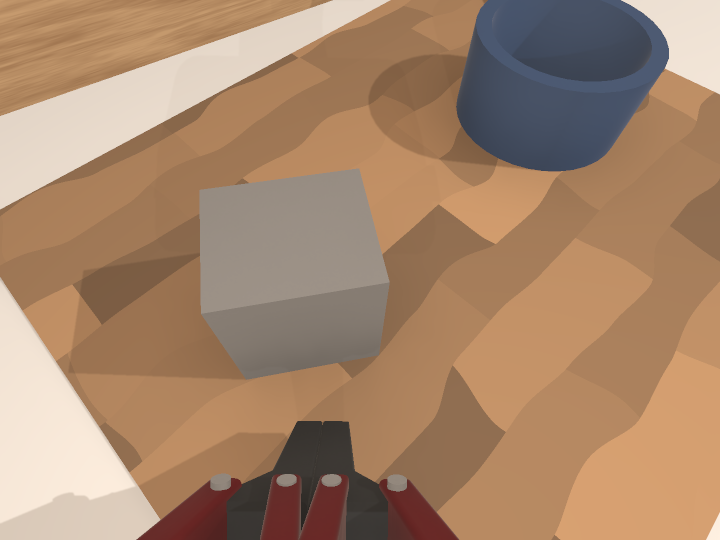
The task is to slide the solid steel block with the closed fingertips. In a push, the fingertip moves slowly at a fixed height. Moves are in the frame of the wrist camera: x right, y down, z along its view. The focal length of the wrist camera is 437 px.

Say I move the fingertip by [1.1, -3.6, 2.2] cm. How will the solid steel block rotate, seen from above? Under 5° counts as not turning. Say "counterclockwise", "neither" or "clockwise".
counterclockwise

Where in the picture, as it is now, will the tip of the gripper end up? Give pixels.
[356, 329]

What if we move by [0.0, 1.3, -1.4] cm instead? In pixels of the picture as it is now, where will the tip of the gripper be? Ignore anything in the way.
[318, 512]

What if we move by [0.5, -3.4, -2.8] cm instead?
[330, 364]
